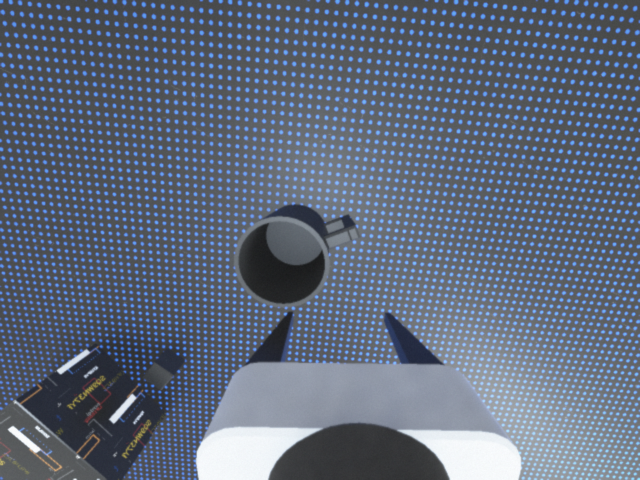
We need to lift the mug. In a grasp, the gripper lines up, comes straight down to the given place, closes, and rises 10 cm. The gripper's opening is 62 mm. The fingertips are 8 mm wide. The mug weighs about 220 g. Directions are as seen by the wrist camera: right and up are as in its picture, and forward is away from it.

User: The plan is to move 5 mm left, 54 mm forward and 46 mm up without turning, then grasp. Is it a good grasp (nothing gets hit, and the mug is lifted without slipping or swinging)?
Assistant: Yes
